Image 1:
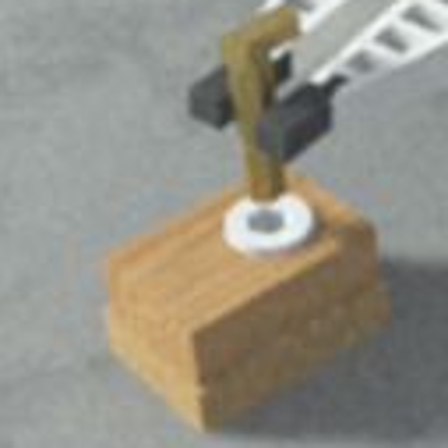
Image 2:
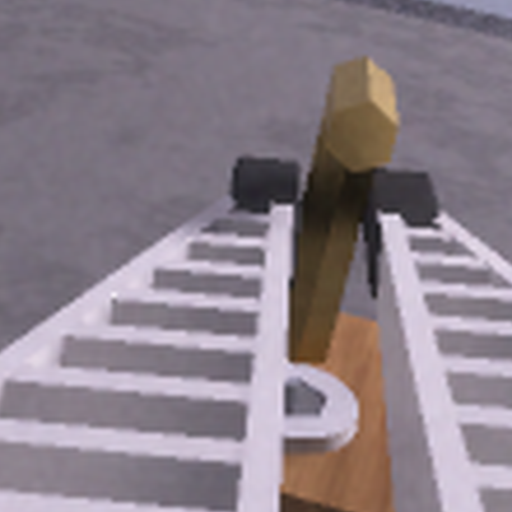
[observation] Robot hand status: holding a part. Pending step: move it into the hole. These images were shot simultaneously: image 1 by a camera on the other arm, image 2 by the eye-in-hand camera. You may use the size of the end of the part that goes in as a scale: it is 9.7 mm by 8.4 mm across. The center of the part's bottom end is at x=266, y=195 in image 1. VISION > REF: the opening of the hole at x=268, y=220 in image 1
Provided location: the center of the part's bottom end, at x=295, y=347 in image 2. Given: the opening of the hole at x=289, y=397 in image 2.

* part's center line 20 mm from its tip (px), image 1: x=256, y=115
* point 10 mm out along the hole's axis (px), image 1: x=264, y=184
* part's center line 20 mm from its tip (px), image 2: x=330, y=214
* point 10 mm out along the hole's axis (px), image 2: x=299, y=326
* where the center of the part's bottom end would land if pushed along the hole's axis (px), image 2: x=289, y=396
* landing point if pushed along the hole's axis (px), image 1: x=268, y=220

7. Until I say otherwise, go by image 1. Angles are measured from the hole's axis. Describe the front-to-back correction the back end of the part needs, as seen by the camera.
Leaning toward the camera

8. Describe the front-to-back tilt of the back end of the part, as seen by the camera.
Leaning away from the camera

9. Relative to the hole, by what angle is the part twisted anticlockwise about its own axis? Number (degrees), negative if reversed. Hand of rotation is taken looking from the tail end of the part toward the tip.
11.9

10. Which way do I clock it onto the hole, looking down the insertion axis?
Clockwise

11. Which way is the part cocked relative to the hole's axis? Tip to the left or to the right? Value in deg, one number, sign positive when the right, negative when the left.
1.1

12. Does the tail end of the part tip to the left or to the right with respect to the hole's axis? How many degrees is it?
1.1° left

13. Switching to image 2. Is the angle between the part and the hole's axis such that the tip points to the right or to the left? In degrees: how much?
6.1° left

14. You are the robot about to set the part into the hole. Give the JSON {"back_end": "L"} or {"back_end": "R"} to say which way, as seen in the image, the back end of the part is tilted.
{"back_end": "R"}
